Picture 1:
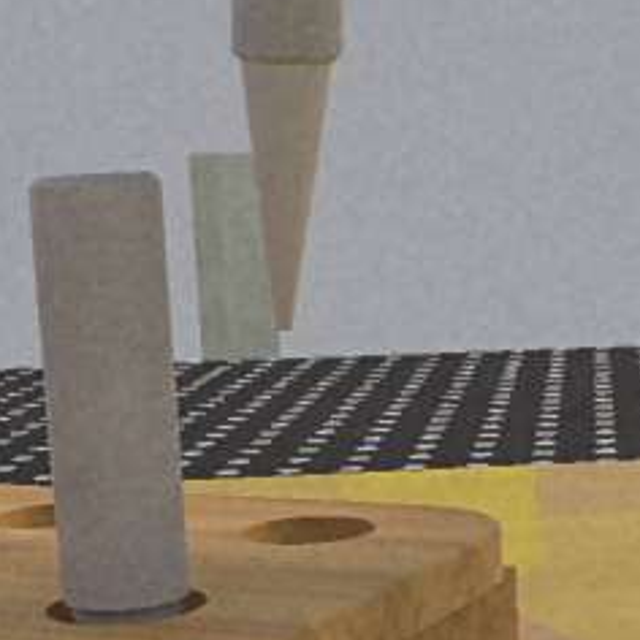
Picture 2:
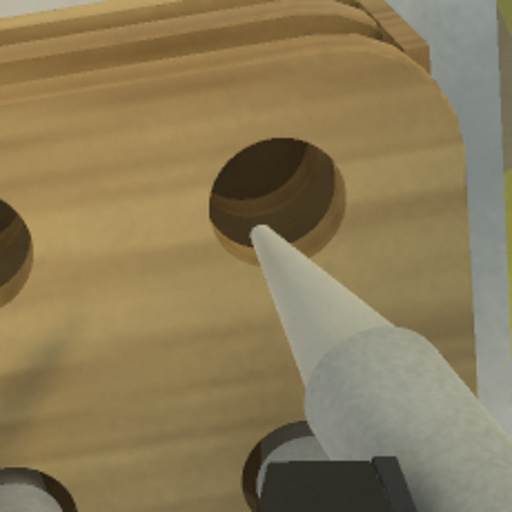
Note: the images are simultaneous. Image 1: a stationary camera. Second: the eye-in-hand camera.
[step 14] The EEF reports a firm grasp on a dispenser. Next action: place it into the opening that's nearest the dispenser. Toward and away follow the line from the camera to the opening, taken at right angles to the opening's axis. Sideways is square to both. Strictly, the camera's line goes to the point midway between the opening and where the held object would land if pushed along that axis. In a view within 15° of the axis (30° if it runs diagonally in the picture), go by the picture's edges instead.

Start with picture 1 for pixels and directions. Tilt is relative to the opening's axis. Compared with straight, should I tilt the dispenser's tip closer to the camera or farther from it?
Closer to the camera.

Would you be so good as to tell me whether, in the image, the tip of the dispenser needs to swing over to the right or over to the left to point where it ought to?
It needs to swing 4° over to the right.

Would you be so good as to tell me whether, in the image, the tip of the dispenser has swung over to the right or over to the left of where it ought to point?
It has swung 4° over to the left.

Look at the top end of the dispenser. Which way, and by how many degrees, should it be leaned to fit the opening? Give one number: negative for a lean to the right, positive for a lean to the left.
+4°

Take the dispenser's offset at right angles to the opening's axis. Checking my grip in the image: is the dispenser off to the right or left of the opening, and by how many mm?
Left, 1 mm

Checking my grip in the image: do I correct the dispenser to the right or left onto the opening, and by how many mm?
Right, 1 mm

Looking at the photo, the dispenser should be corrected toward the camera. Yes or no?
Yes

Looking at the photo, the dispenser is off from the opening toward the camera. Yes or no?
No

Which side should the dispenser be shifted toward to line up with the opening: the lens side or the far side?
the lens side
